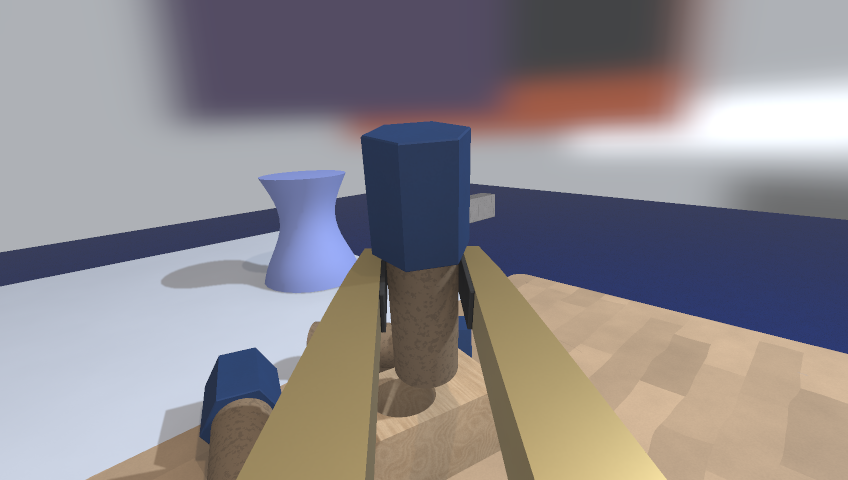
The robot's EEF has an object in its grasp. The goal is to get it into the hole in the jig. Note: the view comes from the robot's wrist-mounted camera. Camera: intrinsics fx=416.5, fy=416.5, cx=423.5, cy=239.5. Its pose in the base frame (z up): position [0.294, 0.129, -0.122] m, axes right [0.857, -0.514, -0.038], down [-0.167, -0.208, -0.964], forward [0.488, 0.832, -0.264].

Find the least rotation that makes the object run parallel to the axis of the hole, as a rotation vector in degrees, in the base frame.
[-9, 5, 0]

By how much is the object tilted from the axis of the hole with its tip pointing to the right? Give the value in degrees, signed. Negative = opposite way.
0

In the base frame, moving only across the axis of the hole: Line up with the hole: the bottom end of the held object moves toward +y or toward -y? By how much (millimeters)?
+y, 5.0 mm

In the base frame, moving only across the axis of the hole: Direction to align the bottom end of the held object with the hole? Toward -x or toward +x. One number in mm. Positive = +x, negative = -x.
-9.6

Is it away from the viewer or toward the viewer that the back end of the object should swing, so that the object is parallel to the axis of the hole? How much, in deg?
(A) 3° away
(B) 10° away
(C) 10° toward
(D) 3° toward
B

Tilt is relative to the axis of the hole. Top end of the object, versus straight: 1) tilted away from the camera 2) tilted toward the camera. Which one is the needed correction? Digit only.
1

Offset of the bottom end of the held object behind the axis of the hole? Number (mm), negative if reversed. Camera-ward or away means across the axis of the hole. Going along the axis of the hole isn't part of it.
+0.1

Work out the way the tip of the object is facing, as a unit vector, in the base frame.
[0.09, 0.16, -0.98]

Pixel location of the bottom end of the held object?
[426, 364]

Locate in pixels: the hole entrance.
[402, 394]

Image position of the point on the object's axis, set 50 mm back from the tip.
[422, 260]

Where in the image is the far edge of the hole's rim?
[402, 376]

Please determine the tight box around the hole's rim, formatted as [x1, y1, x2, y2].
[370, 376, 433, 415]

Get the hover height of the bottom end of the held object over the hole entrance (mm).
13.9 mm

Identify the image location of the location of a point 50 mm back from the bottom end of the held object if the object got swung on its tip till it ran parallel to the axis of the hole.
[421, 251]

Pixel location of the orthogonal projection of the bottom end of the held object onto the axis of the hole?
[400, 366]

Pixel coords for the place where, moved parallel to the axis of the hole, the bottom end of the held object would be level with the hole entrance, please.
[427, 392]
